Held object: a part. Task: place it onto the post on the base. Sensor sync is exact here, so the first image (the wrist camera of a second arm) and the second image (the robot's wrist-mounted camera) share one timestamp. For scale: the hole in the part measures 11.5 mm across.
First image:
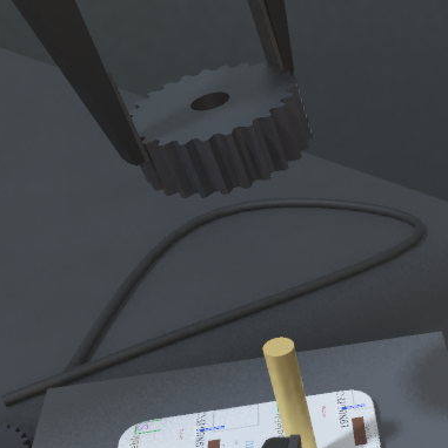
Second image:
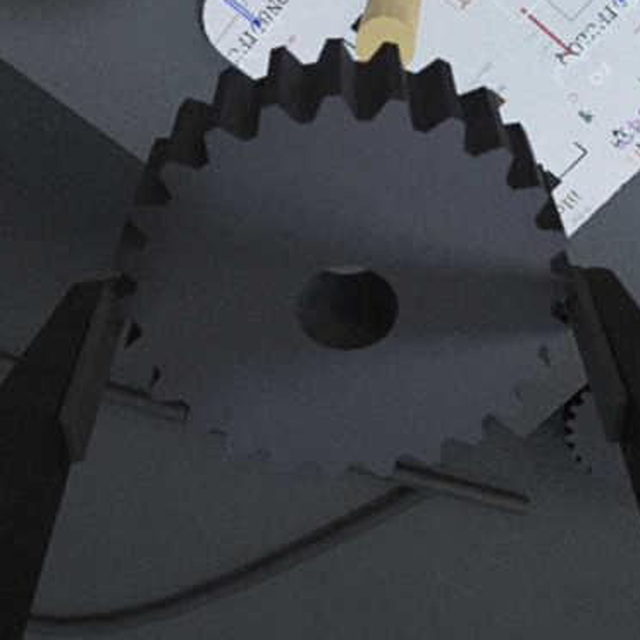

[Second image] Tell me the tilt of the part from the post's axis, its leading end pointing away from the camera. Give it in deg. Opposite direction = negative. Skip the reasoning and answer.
-2.2

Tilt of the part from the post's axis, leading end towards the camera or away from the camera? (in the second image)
Towards

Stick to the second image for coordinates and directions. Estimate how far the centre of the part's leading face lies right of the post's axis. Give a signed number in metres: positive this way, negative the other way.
0.0002

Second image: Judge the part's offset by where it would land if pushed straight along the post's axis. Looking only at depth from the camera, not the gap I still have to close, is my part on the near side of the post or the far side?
It's on the far side.

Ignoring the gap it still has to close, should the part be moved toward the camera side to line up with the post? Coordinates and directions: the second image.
Yes

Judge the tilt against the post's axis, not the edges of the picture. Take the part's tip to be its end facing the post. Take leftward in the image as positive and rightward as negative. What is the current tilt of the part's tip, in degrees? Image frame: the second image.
6.4°

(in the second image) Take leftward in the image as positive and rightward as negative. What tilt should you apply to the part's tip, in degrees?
-6.4°

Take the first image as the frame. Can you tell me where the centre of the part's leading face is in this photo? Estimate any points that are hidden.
(229, 152)

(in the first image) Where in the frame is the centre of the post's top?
(278, 346)

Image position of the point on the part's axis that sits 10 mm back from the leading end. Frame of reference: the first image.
(217, 121)

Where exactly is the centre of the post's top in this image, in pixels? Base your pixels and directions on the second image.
(385, 46)

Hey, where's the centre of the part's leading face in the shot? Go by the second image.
(346, 234)

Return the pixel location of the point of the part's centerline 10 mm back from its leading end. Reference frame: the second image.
(346, 279)

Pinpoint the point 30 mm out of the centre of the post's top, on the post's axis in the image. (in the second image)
(372, 103)

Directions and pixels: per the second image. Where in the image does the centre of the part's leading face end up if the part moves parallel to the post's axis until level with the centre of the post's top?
(385, 50)

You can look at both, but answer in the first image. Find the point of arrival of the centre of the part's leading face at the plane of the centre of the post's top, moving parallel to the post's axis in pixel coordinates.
(276, 345)
